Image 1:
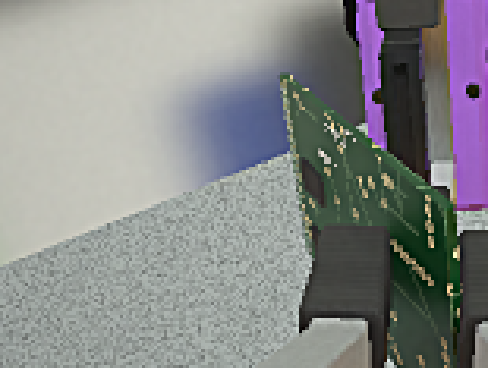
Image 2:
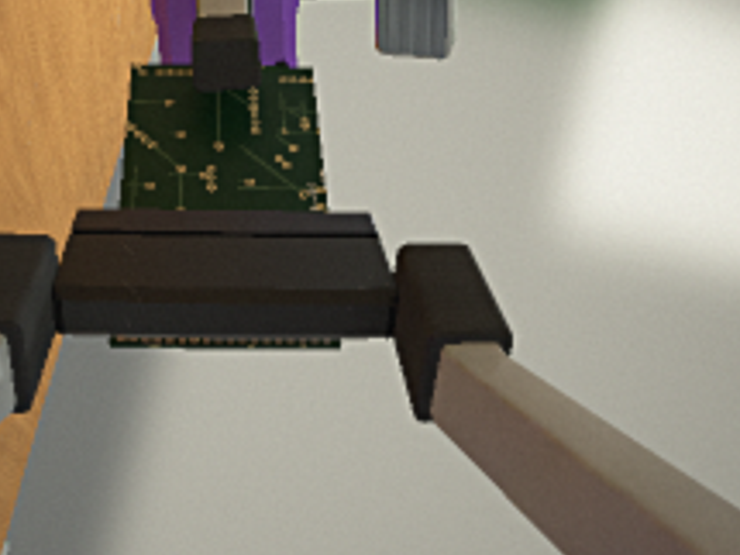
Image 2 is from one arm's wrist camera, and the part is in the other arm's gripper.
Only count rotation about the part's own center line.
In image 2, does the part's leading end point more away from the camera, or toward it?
toward
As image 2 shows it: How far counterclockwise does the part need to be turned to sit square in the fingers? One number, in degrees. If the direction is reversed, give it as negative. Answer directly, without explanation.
+6.5
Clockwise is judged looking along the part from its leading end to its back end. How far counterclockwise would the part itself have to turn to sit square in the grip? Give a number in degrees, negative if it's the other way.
+6.5
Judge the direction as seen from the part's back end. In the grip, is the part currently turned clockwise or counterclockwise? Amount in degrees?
6.5° counterclockwise
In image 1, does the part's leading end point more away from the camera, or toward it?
away
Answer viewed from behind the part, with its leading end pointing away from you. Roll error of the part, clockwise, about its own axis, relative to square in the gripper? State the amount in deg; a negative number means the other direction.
-6.5
